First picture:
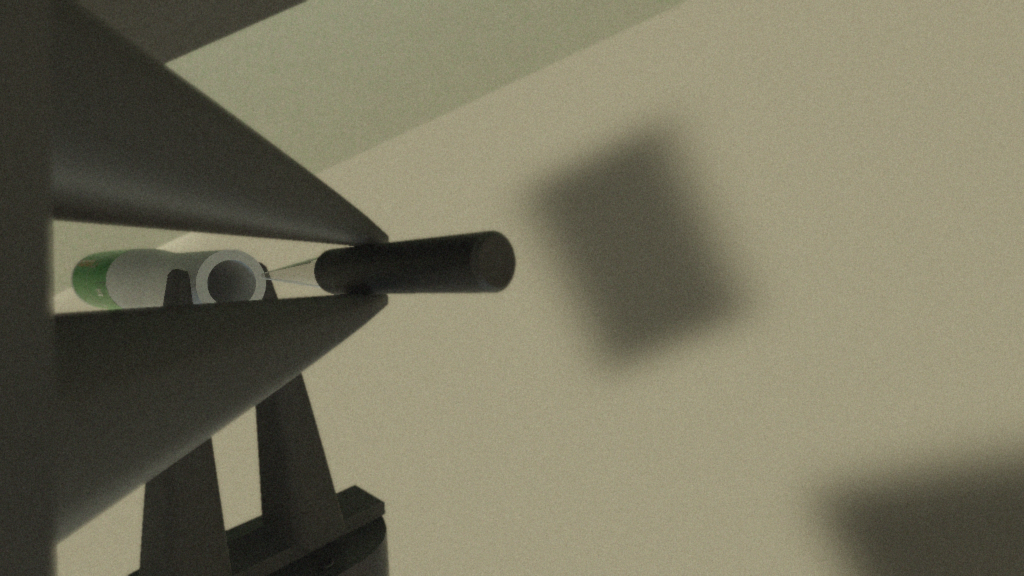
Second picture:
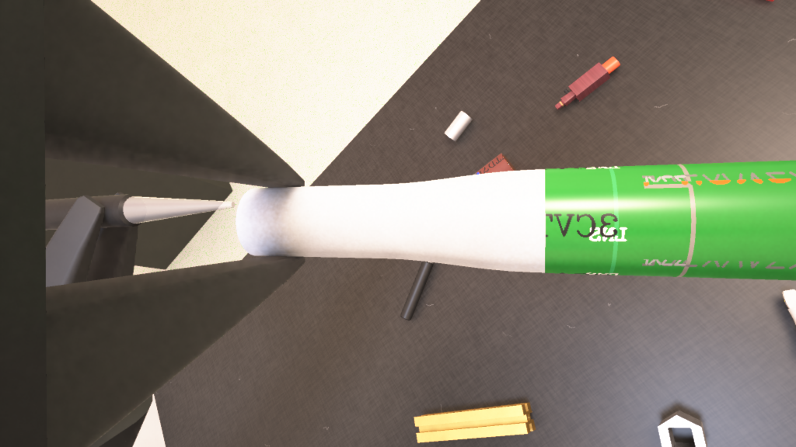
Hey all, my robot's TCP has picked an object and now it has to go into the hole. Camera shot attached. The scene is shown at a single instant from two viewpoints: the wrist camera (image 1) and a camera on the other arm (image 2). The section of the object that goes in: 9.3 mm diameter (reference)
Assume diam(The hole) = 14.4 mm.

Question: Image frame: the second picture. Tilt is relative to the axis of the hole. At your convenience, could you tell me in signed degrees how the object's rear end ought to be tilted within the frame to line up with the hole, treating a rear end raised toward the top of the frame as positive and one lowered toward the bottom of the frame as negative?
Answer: +2°

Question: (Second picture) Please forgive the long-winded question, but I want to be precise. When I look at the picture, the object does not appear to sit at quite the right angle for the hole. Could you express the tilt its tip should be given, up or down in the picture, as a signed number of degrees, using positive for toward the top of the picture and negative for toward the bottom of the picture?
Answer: -2°

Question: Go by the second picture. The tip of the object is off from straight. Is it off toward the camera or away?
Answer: toward

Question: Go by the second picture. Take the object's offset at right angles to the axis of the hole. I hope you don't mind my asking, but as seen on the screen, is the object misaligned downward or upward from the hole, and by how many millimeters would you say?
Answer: Upward, 5 mm

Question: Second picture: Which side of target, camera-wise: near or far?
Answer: Far.
